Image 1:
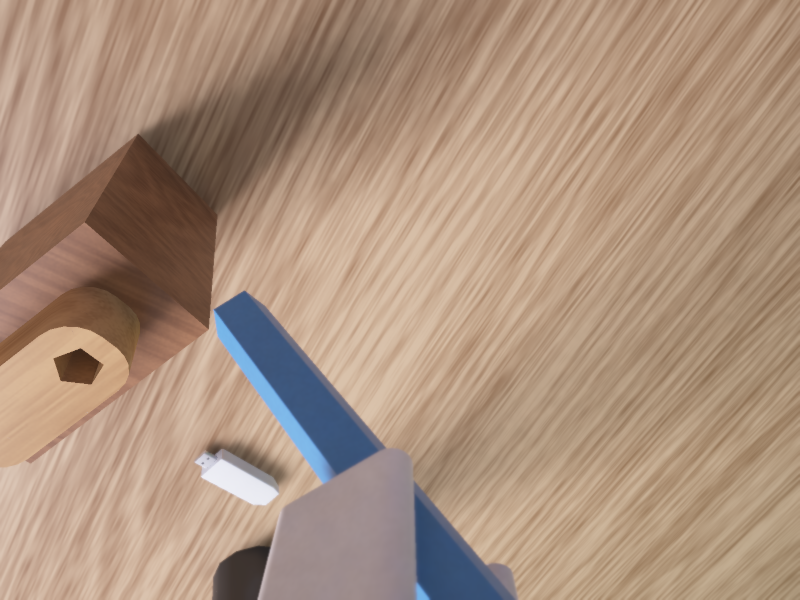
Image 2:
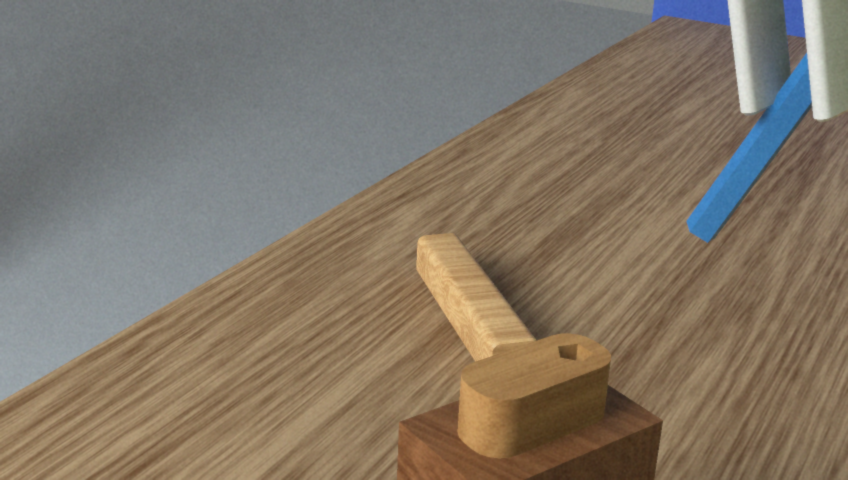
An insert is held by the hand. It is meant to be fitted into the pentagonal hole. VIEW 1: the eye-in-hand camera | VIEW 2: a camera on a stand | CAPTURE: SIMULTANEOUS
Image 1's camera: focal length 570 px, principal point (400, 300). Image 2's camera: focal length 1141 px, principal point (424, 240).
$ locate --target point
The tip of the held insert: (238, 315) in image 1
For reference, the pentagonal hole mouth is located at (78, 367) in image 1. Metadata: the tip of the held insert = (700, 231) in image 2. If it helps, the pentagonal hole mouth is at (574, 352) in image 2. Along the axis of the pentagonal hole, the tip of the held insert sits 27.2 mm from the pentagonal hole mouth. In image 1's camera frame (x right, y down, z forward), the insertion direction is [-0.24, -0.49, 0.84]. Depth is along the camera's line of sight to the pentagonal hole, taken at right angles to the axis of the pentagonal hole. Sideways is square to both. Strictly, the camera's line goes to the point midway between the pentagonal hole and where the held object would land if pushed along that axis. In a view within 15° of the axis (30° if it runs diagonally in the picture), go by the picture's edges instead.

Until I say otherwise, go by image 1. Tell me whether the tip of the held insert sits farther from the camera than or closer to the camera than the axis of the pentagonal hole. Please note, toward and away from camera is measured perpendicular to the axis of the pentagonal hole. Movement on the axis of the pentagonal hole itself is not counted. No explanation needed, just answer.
closer
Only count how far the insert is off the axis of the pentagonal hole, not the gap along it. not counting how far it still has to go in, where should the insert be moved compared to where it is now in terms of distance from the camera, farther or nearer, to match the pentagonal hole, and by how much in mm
farther, 36.6 mm
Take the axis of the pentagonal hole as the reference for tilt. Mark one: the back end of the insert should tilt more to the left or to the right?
left
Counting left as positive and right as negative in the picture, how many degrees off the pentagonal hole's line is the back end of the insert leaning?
-25°
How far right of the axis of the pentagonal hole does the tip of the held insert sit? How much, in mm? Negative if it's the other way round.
26.0
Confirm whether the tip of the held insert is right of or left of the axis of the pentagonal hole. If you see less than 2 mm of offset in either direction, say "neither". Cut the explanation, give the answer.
right
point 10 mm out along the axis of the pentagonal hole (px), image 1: (66, 395)
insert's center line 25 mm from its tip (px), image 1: (310, 406)
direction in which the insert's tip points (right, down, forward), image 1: [-0.60, -0.52, 0.61]
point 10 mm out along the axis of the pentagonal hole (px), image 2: (577, 321)
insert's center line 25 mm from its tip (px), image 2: (749, 164)
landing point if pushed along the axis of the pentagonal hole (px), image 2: (687, 314)
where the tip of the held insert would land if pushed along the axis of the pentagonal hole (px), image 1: (237, 250)
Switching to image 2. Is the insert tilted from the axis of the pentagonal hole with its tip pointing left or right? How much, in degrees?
24 degrees left
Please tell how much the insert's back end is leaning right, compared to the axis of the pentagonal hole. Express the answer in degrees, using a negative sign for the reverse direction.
24
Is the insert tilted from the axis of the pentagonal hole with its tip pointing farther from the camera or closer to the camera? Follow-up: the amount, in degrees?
3 degrees farther
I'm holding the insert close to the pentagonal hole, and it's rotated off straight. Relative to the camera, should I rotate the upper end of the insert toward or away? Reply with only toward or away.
away
